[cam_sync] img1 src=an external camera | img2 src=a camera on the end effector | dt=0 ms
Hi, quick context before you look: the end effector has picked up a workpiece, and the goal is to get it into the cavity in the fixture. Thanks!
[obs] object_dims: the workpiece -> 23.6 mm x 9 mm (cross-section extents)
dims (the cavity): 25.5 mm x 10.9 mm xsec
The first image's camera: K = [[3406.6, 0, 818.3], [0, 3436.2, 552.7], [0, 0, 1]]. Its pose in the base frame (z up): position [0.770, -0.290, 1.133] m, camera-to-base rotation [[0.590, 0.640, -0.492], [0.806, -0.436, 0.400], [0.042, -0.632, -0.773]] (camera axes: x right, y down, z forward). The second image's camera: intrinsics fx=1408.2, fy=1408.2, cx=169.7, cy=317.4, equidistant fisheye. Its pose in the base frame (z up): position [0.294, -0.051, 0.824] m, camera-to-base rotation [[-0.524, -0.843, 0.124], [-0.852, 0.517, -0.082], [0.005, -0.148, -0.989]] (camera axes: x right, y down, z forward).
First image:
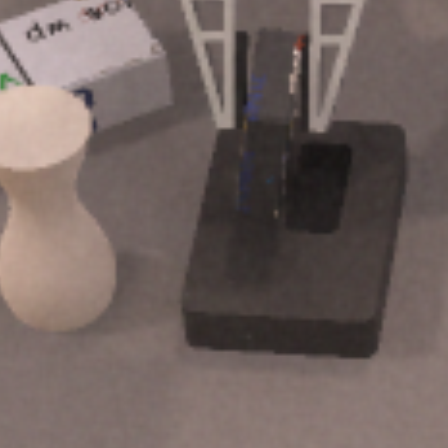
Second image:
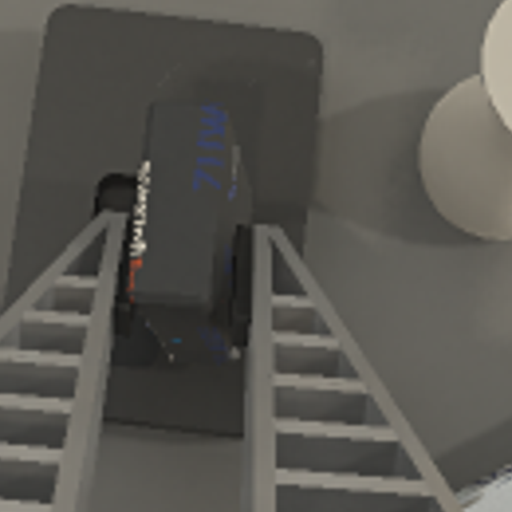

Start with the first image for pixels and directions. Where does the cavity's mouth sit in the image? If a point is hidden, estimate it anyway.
(319, 187)
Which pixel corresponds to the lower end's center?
(262, 172)
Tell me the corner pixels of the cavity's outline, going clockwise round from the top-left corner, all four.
(301, 141), (354, 144), (337, 234), (283, 231)
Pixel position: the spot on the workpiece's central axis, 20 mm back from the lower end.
(270, 107)
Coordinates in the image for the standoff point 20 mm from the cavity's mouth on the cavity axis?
(311, 114)
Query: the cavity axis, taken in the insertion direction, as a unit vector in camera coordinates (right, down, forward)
[-0.04, 0.63, 0.77]
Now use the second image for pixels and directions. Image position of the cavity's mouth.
(127, 269)
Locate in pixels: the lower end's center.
(211, 275)
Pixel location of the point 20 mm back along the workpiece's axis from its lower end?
(190, 227)
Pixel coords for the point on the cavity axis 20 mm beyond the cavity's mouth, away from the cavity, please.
(122, 238)
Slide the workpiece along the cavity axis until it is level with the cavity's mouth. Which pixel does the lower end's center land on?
(211, 280)
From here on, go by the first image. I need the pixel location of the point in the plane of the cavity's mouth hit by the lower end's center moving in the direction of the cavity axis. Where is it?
(264, 183)
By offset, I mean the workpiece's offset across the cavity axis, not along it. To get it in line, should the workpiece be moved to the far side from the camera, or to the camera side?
To the camera side, 2 mm.
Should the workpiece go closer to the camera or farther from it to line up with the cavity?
Closer
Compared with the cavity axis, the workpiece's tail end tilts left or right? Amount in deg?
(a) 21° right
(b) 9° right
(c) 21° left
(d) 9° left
b
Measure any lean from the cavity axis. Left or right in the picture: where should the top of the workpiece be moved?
Left
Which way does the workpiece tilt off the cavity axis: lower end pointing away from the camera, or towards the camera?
away
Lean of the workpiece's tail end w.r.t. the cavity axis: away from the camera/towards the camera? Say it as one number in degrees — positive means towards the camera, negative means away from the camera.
+7
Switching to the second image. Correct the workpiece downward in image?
No
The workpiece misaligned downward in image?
Yes
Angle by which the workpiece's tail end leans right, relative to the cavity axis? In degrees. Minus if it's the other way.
-9
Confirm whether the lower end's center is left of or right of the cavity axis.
right
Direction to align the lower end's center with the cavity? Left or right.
left
